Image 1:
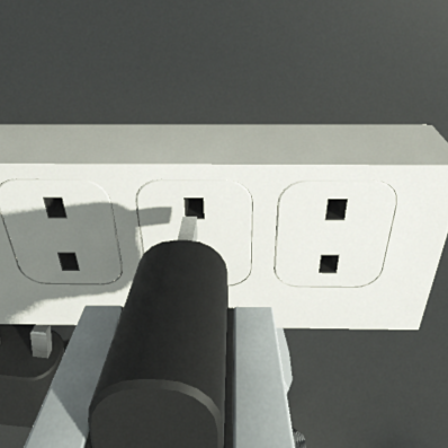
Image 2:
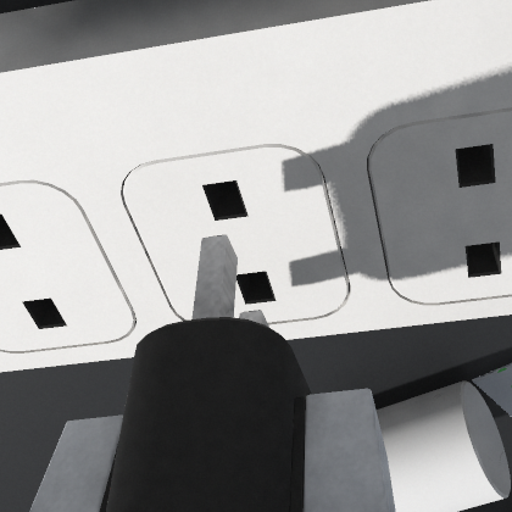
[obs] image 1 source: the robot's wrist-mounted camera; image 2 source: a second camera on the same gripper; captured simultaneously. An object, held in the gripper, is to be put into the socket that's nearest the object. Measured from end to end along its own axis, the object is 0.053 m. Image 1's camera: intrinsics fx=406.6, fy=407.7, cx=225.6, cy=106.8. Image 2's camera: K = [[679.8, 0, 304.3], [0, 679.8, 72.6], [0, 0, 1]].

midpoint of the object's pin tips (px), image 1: [191, 258]
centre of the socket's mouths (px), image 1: [196, 236]
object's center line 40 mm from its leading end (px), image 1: [169, 393]
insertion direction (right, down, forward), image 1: [0.02, -0.44, 0.90]
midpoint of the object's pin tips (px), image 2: [238, 284]
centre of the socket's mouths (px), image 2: [241, 246]
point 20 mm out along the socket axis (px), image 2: [228, 344]
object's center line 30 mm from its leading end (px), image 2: [225, 483]
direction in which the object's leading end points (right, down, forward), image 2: [-0.01, -0.65, 0.76]
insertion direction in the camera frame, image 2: [0.02, -0.53, 0.85]
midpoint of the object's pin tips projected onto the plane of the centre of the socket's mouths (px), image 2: [243, 246]
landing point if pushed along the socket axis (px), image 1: [194, 236]

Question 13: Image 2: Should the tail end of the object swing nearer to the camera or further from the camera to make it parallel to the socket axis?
nearer

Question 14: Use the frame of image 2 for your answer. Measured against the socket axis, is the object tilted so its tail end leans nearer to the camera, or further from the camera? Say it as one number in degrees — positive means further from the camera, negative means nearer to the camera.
7.8

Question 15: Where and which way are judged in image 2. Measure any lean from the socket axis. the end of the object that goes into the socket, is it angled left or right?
left
